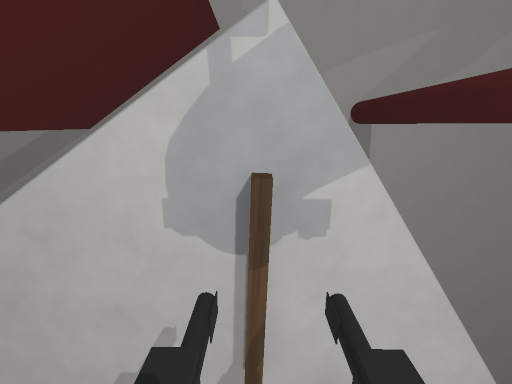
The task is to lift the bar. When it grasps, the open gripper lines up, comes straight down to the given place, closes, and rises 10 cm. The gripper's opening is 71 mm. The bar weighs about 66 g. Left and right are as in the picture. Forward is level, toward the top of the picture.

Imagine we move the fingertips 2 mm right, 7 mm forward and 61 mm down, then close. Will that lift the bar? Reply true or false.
false

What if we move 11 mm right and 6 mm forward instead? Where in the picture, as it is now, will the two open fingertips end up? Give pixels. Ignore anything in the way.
[233, 294] and [342, 295]

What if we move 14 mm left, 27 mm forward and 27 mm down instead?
[201, 245] and [299, 246]

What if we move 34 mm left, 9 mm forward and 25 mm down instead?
[176, 269] and [272, 270]

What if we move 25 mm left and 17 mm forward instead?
[177, 278] and [287, 279]

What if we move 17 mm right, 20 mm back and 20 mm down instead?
[245, 307] and [340, 308]

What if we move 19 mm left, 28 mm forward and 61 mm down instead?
[205, 228] and [288, 228]
